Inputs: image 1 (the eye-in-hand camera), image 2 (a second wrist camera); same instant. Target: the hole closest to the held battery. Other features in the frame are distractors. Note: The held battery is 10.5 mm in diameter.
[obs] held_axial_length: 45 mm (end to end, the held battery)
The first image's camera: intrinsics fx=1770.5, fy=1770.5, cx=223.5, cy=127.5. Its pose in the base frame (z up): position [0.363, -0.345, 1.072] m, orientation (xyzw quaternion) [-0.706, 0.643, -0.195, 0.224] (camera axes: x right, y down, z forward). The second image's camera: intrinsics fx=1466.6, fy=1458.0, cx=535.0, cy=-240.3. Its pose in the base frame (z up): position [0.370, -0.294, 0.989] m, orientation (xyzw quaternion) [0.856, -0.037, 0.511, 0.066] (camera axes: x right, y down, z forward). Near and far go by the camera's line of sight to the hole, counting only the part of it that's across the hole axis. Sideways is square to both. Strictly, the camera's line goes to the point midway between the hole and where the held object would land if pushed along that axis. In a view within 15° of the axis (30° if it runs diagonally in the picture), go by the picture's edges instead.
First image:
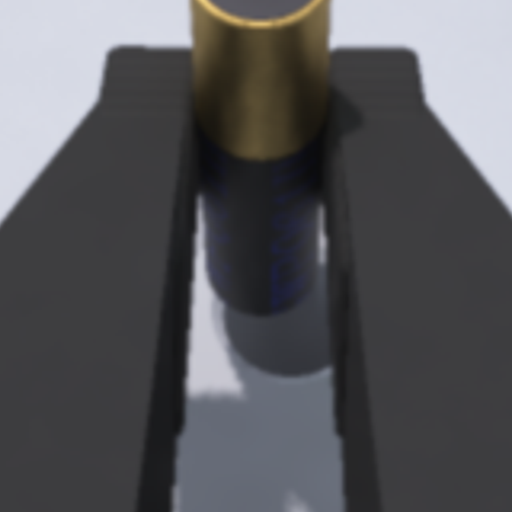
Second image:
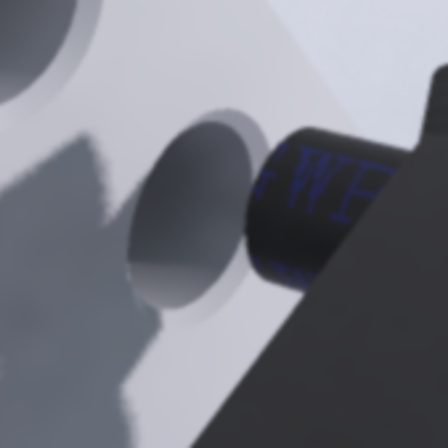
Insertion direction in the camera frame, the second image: [-0.88, -0.07, 0.47]
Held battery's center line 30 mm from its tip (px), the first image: (261, 80)
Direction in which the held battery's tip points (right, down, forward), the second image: [-0.87, -0.07, 0.48]
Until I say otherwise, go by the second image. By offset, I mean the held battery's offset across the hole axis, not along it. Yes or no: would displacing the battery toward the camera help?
No
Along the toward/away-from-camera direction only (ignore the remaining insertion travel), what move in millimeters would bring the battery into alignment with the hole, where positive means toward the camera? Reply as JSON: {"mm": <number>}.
{"mm": -1.5}
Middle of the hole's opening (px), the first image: (291, 310)
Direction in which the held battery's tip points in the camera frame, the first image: [0.02, 0.55, 0.83]
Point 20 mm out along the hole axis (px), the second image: (447, 286)
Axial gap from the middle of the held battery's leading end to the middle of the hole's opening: 7.6 mm
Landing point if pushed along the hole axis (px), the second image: (204, 179)
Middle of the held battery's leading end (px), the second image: (291, 203)
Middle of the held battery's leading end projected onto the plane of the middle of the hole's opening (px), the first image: (261, 307)
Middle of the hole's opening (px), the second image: (205, 217)
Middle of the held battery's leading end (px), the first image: (262, 268)
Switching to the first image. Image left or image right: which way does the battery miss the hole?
Image left
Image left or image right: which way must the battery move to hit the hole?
Image right
